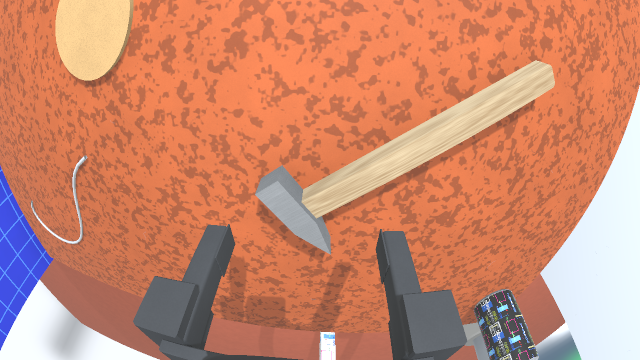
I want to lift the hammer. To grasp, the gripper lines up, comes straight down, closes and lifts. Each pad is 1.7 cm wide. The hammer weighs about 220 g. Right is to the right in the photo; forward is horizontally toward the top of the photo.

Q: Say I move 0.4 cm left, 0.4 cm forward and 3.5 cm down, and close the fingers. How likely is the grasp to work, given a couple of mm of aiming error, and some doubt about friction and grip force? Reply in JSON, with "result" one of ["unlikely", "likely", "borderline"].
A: {"result": "borderline"}
